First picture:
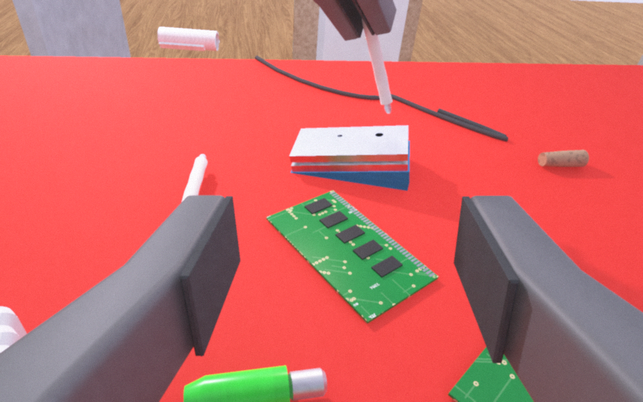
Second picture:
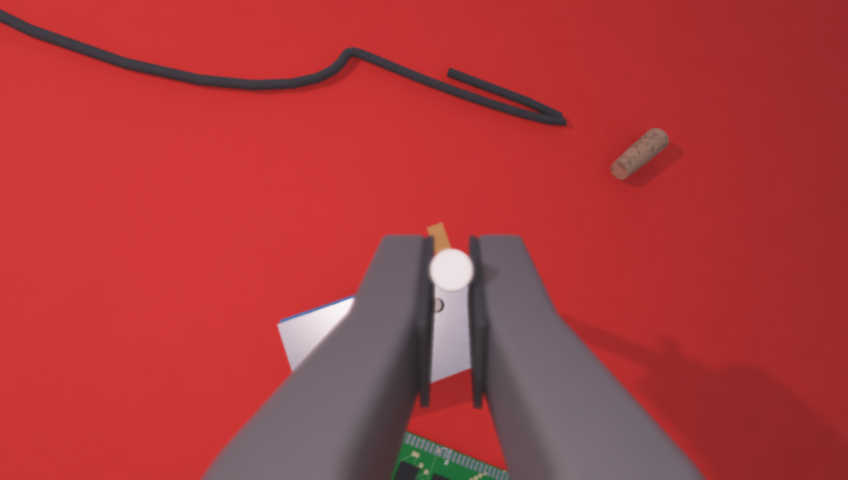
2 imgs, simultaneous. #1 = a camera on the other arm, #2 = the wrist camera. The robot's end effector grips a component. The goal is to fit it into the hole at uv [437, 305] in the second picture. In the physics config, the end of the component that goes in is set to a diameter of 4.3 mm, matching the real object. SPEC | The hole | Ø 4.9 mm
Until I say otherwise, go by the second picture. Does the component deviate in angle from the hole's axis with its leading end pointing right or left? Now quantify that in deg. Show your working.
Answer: Leading end at (451, 277)
50 mm back along its center line: (451, 274)
If it were straight, that would be at (492, 272)
The difference has a component of 40.3 px left
At about 4.27 px/mm, that's 40.3 / 4.27 = 9.4 mm
Its rear end leans asin(9.4 / 50) = 11° that way, so its leading end points right
Answer: 11° right
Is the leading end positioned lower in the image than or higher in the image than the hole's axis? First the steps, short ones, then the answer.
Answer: Leading end at (451, 277), hole at (437, 305)
Gap along the axis ≈ 11.1 mm
Pushed straight in, it lands at (445, 278)
Its miss has a component of 27.0 px toward the top of the picture
Scale that way ≈ 2.81 px/mm
Offset = 27.0 / 2.81 = 9.6 mm
Answer: higher
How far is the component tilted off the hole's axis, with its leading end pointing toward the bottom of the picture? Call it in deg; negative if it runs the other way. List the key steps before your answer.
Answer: Leading end at (451, 277)
50 mm back along its center line: (451, 274)
If it were straight, that would be at (492, 272)
The difference has a component of 1.2 px toward the bottom of the picture
At about 4.38 px/mm, that's 1.2 / 4.38 = 0.3 mm
Its rear end leans asin(0.3 / 50) = 0° that way
Answer: 0
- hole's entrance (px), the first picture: (379, 134)
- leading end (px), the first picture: (388, 112)
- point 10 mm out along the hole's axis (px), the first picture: (378, 120)
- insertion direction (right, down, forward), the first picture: [0.12, 0.80, 0.58]
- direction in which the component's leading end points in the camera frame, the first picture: [0.28, 0.82, 0.49]
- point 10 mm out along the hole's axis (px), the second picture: (441, 306)
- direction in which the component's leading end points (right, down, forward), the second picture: [0.06, 0.10, 0.99]
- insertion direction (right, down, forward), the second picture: [-0.13, 0.10, 0.99]
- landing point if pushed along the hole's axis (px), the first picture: (389, 128)
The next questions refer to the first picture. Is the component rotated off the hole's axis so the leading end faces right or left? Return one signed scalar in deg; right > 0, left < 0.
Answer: 10
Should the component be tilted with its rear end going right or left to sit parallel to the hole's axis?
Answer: right
